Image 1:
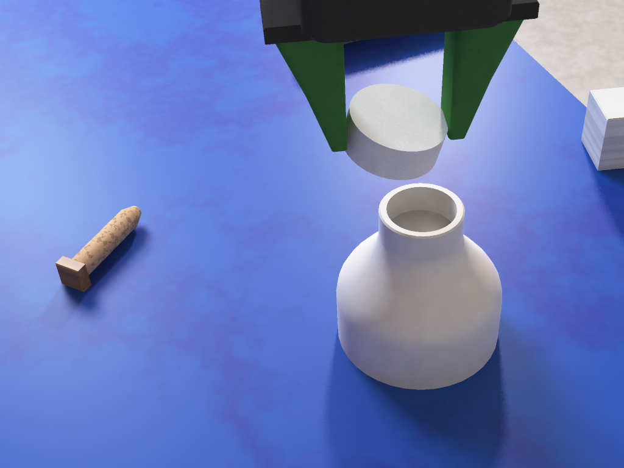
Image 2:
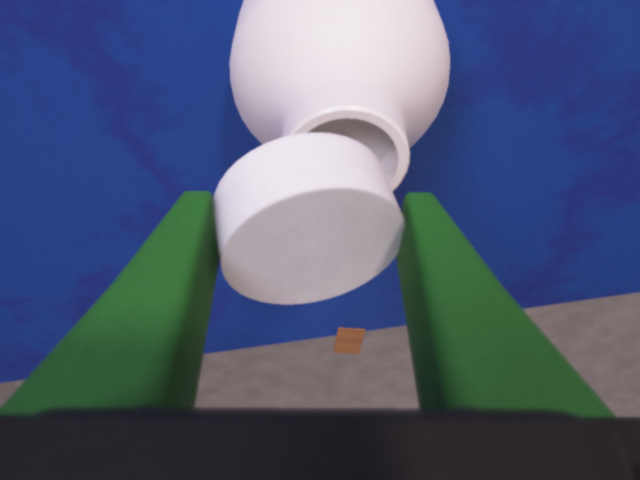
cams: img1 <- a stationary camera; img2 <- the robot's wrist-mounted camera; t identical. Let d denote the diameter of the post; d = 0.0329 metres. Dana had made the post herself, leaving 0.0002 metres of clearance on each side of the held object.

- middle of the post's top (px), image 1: [421, 208]

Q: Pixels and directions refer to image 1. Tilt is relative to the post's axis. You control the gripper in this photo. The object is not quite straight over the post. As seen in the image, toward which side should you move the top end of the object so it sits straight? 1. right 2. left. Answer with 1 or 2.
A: 2
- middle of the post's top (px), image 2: [345, 163]
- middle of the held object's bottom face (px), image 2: [300, 199]
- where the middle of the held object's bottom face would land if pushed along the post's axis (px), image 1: [389, 196]
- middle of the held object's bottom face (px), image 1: [389, 145]
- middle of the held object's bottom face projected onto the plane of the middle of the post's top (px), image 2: [301, 133]
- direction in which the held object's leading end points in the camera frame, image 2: [-0.22, -0.78, 0.59]
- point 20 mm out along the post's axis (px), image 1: [423, 167]

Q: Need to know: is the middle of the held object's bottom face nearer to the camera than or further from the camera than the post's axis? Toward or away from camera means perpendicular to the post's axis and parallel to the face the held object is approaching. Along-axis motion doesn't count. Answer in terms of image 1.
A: further

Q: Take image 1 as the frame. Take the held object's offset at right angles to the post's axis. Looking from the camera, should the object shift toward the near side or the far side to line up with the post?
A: Near side
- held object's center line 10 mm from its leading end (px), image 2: [310, 235]
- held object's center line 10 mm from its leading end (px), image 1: [396, 125]

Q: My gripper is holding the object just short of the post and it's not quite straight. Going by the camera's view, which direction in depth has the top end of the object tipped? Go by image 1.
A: Toward the camera

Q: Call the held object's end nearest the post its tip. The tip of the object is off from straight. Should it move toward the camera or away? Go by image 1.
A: toward

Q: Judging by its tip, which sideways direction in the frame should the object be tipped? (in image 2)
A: Right

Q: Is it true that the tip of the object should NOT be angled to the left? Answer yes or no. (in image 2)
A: yes
